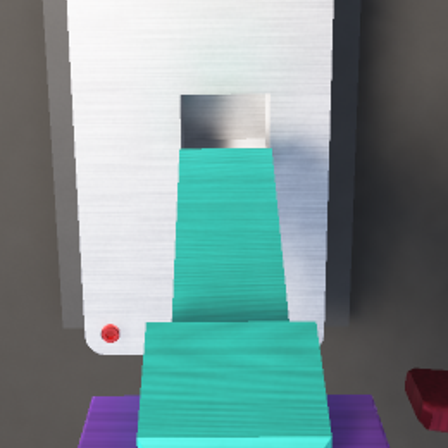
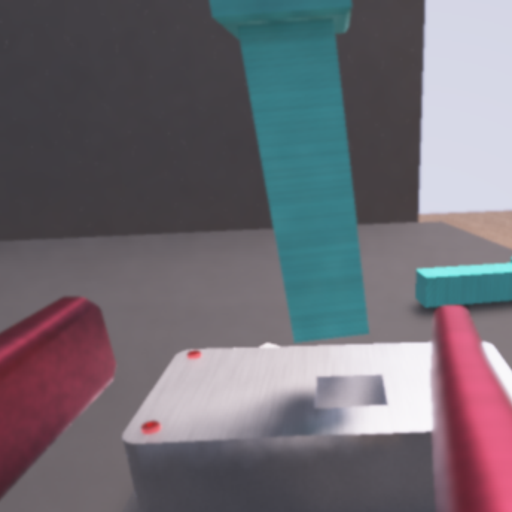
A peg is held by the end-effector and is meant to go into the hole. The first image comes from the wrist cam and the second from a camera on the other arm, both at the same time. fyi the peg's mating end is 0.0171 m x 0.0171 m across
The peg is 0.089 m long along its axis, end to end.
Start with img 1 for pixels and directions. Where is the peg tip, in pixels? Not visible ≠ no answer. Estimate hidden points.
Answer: [225, 189]

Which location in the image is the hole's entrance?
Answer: [225, 136]

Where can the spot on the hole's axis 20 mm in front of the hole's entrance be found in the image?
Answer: [226, 173]

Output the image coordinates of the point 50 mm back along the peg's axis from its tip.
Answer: [229, 341]

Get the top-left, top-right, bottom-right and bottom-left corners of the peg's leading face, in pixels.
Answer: [179, 148], [271, 147], [270, 228], [181, 228]

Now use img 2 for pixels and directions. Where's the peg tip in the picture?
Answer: [332, 325]

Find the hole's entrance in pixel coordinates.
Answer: [350, 390]

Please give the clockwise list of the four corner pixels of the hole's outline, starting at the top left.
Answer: [316, 376], [382, 374], [388, 405], [314, 408]

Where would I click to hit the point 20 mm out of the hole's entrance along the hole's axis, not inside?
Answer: [349, 315]

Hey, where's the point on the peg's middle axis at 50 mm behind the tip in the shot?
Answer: [298, 94]

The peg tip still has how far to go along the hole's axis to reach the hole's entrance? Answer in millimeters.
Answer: 17.6 mm

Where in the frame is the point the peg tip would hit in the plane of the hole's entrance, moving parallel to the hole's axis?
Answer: [334, 390]

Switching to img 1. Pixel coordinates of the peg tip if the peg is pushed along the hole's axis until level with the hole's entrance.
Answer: [224, 156]

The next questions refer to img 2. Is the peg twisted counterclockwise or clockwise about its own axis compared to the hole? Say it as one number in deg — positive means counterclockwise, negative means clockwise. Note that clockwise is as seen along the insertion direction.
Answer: 0

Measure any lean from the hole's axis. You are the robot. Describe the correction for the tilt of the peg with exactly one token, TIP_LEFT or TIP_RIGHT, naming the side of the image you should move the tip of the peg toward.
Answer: TIP_LEFT

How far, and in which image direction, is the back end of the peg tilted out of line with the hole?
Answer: 6° to the left

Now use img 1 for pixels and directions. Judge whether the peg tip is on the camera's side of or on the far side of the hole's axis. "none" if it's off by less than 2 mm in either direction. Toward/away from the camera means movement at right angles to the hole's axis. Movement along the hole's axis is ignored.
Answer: Far side

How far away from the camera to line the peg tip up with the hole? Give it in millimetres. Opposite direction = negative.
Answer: -4.1

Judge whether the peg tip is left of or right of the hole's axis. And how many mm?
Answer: Left, 0.2 mm
